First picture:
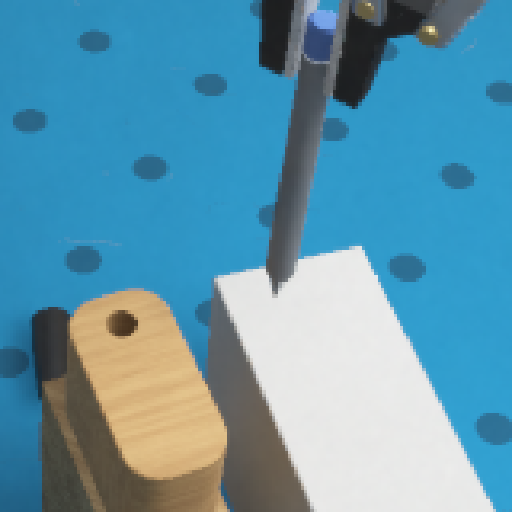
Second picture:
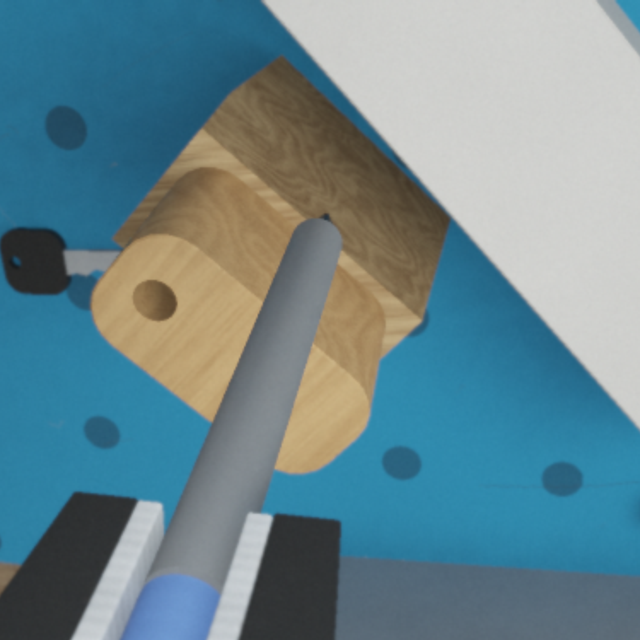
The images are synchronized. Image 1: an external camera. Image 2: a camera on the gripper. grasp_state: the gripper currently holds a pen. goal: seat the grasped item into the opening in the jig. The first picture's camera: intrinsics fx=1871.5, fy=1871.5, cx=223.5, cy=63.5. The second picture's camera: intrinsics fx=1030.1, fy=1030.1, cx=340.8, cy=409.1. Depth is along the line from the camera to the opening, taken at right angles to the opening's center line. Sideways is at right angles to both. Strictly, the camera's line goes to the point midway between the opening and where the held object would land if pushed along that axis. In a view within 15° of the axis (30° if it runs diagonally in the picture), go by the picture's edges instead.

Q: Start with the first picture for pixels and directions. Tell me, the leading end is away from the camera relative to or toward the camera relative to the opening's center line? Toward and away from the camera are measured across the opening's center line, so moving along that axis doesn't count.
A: away
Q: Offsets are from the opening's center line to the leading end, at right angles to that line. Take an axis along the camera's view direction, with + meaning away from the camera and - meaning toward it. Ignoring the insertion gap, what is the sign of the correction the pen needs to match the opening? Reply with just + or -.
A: -
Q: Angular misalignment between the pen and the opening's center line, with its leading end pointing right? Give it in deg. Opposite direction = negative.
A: 0
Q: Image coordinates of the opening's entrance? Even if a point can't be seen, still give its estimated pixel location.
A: (121, 323)
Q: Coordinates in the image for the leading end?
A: (275, 295)
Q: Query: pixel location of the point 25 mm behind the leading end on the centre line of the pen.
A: (285, 239)
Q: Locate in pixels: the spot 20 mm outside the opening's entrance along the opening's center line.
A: (125, 280)
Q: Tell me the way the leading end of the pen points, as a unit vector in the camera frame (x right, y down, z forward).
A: [-0.09, 0.68, 0.73]
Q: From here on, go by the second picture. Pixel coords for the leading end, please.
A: (326, 215)
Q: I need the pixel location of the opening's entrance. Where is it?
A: (154, 300)
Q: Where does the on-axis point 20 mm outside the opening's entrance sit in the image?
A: (124, 349)
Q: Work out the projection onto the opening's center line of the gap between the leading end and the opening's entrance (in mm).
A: 9.6
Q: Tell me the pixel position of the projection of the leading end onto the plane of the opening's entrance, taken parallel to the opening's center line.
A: (333, 195)
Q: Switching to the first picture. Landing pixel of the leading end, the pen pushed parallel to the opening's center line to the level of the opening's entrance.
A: (271, 316)
